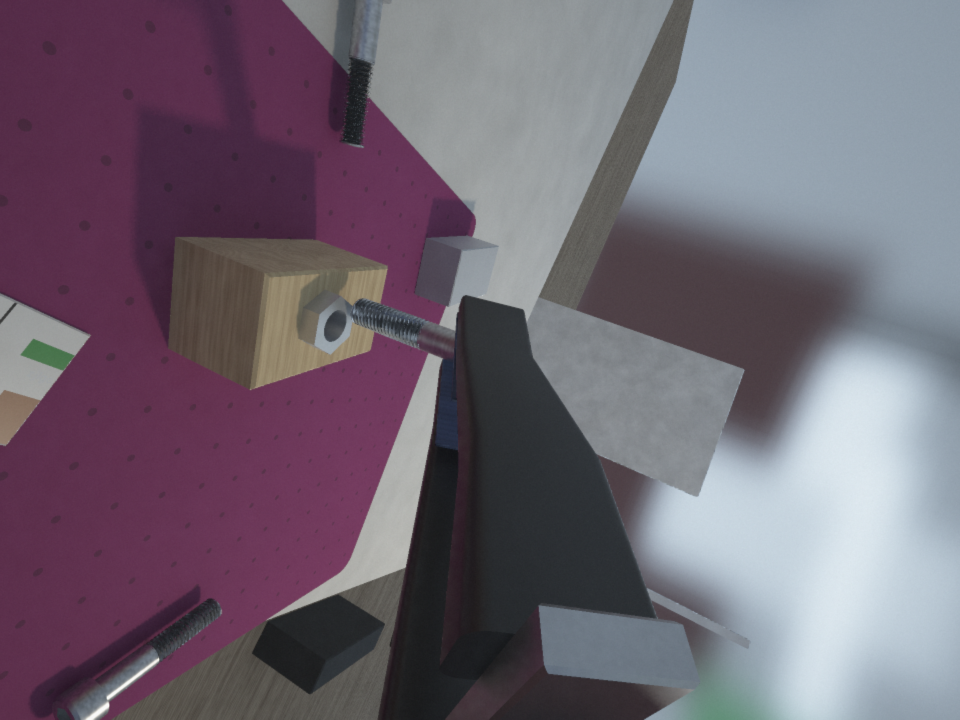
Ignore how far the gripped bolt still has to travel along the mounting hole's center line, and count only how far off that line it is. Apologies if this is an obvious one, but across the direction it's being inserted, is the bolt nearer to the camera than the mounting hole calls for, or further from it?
further
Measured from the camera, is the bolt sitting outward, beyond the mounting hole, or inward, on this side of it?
Outward
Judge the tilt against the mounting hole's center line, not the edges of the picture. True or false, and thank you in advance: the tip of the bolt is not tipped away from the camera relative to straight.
False
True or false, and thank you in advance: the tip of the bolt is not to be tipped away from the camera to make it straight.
True
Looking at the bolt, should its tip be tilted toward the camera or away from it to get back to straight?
toward
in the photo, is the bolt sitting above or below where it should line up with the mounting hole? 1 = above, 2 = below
1
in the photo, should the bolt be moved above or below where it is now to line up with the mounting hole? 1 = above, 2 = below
2
